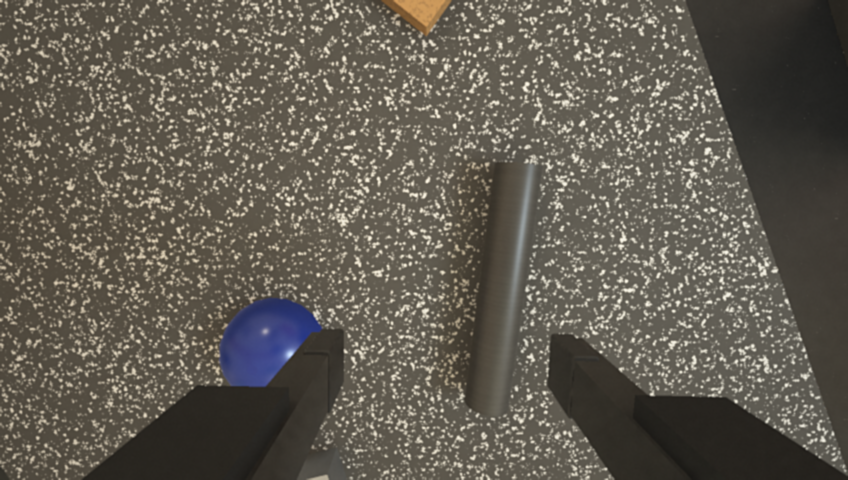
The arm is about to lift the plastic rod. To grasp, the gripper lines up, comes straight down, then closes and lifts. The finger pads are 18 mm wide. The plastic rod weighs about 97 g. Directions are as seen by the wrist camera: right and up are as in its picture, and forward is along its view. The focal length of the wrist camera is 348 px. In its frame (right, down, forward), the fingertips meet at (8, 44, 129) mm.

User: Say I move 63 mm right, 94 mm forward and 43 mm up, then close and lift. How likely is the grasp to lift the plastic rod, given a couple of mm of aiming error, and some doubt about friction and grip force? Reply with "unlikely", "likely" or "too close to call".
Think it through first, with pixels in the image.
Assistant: Open fingertips: (475, 239) and (593, 242)
Their height above the table: 13 mm
Way in: clear.
The fingers overlap it by 17 mm from their tips.
Width at the pads: 32 mm
Once gripped, the pads press on it head-on.
Weight: about 97 g
Center of mass: (501, 288), 31 mm horizontally from the middle of where it's gripped
The pads can hold that.
Answer: likely

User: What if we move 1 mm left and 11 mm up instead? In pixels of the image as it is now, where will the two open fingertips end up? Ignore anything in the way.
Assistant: (341, 326) and (545, 331)

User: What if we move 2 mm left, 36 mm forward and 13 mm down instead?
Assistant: (356, 358) and (516, 361)
